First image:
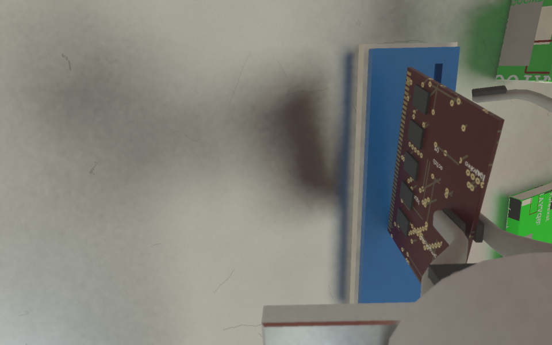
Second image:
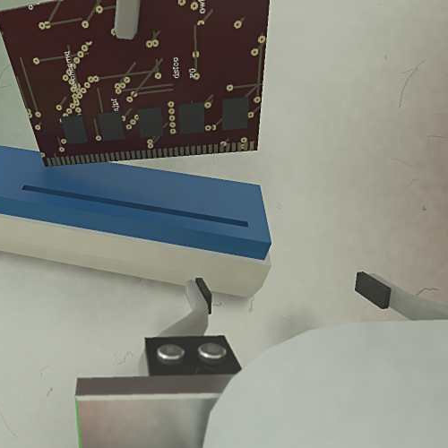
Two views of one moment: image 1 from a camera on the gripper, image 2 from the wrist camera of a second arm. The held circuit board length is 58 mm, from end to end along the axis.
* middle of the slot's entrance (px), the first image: [430, 154]
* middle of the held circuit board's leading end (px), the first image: [397, 157]
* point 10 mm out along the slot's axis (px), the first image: [439, 159]
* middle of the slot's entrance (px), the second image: [131, 205]
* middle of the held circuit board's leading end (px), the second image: [144, 158]
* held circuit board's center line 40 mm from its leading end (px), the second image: [129, 51]
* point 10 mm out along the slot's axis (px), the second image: [134, 181]
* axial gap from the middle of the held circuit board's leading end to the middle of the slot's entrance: 9.8 mm
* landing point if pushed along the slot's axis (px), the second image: [140, 180]
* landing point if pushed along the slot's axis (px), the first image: [391, 152]
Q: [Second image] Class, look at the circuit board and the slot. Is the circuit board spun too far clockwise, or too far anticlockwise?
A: anticlockwise
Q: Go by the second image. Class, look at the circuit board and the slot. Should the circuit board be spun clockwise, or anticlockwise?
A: clockwise
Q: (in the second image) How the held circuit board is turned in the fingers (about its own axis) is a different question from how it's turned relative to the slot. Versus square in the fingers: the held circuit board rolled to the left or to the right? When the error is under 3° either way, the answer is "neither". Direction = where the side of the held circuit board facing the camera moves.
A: neither
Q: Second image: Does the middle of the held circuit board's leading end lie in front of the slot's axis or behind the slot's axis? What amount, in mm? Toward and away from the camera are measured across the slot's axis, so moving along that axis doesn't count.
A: behind, 18.4 mm
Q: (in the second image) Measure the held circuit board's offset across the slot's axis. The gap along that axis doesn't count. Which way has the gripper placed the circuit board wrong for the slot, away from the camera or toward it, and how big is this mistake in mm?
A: Away from the camera, 18.4 mm.
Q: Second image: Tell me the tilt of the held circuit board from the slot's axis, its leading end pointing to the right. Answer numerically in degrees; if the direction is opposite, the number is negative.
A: 14
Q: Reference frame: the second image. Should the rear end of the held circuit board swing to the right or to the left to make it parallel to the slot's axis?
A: right
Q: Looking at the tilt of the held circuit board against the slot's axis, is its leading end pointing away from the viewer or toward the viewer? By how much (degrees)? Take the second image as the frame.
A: away, 6°
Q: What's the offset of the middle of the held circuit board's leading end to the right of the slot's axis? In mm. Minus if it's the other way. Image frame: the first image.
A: -18.5
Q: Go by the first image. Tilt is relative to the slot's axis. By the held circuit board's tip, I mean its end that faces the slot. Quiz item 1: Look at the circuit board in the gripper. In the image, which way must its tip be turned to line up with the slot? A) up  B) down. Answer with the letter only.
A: B
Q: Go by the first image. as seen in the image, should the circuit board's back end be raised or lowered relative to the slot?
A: it should be raised.
